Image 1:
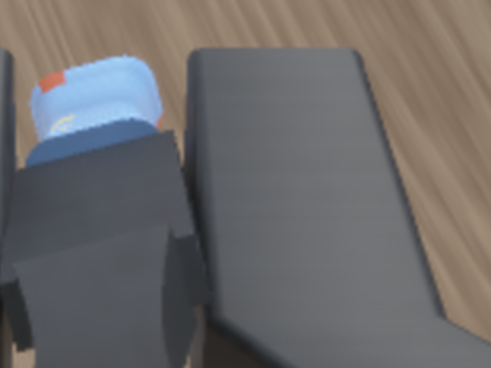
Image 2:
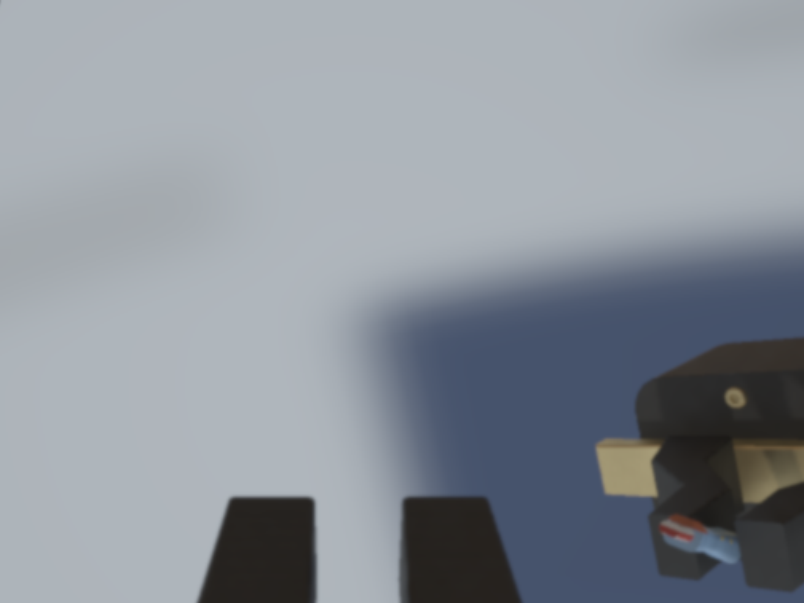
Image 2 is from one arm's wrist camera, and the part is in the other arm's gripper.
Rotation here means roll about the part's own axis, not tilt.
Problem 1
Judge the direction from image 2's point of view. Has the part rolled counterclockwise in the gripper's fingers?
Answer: no

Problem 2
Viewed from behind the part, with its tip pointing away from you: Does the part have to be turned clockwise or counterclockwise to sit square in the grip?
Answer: clockwise

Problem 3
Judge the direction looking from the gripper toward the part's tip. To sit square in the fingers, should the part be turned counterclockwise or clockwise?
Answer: clockwise

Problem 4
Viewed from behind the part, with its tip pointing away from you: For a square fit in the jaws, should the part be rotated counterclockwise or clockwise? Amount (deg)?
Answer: clockwise, 15°

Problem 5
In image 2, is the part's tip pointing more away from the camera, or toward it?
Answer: toward
